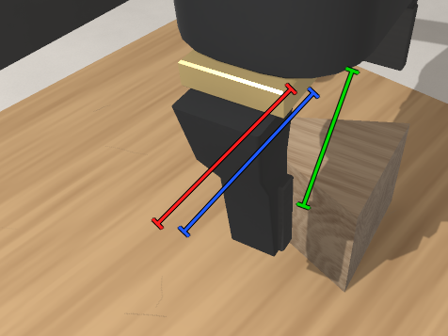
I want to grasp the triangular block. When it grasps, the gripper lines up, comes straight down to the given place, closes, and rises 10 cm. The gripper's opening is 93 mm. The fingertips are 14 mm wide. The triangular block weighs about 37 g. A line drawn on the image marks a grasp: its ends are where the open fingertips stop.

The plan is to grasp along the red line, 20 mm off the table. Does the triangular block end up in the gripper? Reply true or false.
true
